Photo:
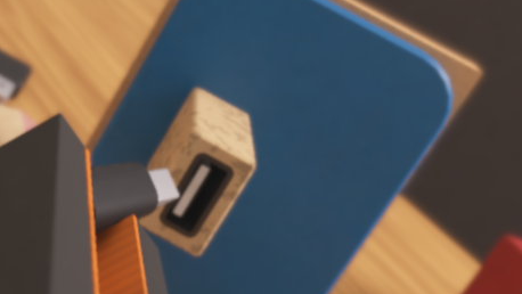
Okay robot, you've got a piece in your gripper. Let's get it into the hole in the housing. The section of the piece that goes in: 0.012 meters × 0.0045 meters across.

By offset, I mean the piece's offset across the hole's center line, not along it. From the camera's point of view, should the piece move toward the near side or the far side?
Toward the far side.
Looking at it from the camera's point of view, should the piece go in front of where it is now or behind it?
behind
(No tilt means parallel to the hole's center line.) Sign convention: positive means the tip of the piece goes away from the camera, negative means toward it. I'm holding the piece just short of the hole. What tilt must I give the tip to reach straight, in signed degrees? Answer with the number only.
-17
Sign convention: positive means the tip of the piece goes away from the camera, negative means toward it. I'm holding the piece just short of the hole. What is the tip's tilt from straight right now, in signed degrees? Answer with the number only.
17
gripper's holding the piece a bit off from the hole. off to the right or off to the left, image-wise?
to the left
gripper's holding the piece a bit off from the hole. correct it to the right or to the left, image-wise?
to the right
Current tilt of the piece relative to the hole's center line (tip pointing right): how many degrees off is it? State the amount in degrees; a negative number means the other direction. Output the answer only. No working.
+22
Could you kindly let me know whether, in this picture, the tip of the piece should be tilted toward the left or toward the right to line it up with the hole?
The tip should be tilted toward the left.
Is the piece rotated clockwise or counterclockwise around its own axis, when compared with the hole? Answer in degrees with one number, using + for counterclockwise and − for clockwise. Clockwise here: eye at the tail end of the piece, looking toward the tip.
-31
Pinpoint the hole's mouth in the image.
(196, 195)
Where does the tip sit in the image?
(139, 198)
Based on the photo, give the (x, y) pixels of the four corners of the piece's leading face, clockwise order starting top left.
(101, 199), (167, 167), (180, 196), (113, 227)
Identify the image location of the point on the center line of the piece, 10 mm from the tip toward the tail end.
(110, 204)
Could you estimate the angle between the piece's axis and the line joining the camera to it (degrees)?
25
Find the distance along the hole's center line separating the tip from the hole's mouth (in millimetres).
12
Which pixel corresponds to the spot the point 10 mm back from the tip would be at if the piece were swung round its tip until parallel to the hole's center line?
(134, 229)
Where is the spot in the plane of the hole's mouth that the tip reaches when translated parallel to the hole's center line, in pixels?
(145, 166)
